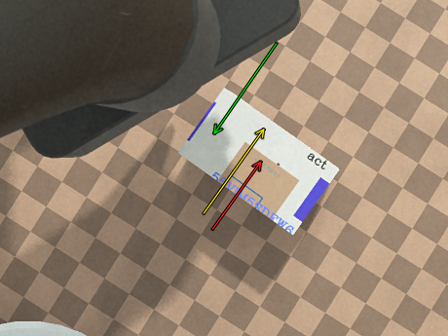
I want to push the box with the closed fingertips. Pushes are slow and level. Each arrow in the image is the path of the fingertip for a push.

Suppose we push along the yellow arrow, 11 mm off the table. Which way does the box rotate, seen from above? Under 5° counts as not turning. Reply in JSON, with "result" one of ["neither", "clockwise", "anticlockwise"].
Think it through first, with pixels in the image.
The push goes from (203, 213) to (263, 129).
In the image, it goes mostly up.
The center of mass is at (261, 160).
The push's line passes left of the center of mass.
Pushing up, left of the center of mass, turns it clockwise.
Answer: {"result": "clockwise"}
